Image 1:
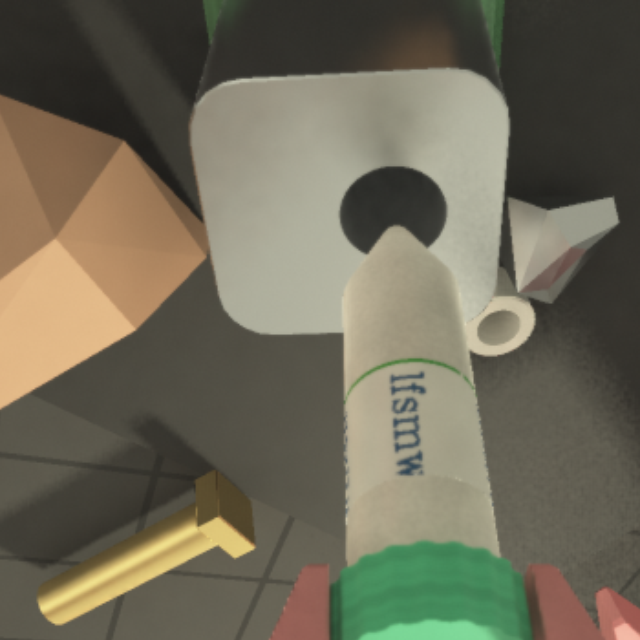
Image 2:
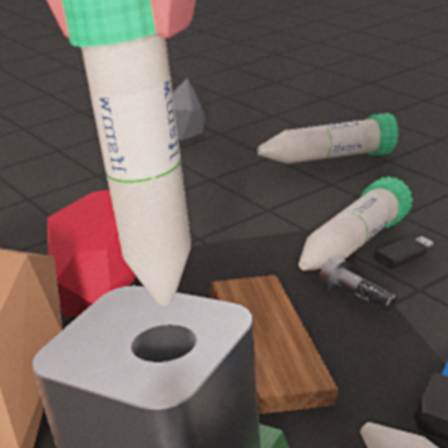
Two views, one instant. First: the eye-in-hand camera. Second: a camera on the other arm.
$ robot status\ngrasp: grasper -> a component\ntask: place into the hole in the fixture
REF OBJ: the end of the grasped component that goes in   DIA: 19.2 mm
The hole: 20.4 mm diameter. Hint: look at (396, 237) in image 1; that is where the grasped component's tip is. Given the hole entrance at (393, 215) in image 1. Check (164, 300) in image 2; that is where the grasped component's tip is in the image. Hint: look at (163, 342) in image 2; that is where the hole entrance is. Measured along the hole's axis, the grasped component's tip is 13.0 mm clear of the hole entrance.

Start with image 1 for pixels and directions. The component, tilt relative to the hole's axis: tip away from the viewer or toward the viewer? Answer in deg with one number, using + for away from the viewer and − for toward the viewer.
-2.5
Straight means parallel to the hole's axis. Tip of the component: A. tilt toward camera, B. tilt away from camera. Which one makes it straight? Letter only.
B
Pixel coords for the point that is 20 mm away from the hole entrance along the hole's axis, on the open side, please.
(396, 277)
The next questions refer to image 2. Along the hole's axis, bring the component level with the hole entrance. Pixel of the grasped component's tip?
(170, 336)
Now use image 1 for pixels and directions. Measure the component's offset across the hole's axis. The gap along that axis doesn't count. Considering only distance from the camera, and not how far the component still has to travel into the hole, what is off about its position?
It is too close to the camera
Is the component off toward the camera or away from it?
toward
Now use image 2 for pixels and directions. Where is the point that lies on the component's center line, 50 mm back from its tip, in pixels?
(138, 134)
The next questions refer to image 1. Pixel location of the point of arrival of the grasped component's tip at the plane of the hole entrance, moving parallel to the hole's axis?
(394, 198)
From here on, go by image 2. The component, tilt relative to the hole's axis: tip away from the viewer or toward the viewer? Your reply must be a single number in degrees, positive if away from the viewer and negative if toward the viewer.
2.6
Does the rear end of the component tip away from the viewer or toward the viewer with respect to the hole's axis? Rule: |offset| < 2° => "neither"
Toward
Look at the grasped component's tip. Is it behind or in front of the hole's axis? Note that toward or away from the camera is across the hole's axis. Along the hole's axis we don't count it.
Behind
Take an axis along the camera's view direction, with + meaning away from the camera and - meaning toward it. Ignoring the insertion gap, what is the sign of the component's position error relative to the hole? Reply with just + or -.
+
